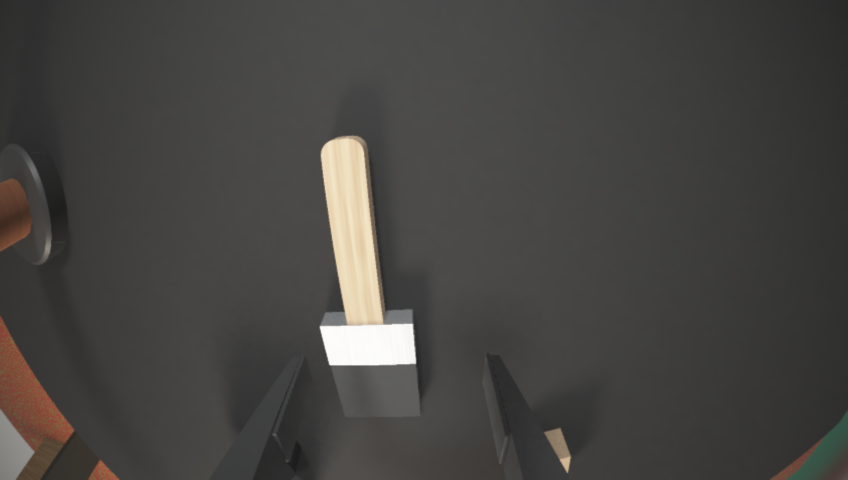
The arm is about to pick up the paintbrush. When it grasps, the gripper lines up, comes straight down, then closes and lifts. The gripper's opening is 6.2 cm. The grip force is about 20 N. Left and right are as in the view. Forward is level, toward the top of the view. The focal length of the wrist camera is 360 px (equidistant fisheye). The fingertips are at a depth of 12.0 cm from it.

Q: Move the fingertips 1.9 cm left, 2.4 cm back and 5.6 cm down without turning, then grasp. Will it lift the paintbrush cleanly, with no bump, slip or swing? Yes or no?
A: Yes

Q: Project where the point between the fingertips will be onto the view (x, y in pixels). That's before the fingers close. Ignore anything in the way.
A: [365, 330]
